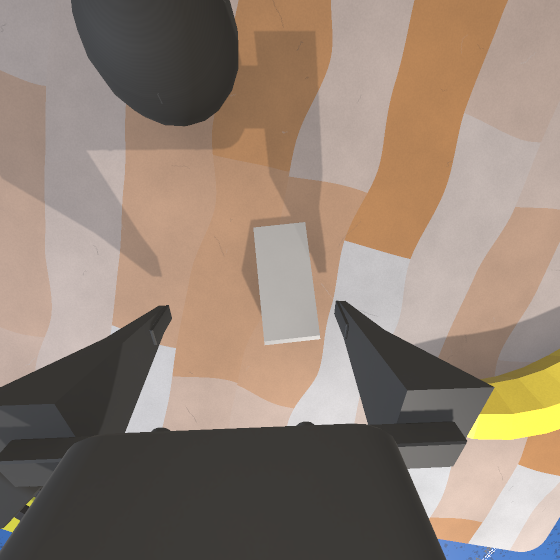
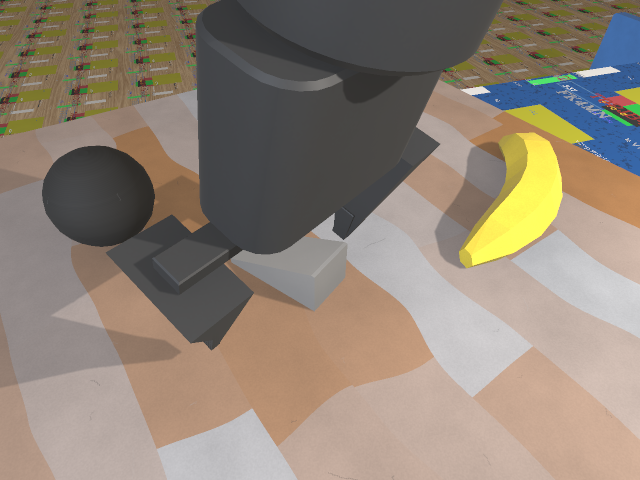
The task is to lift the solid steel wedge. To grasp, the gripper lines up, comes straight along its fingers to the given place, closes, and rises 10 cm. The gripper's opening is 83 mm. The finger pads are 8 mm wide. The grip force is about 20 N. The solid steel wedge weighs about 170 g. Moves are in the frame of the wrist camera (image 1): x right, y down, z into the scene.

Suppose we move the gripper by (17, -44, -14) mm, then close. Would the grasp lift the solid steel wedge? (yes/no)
no
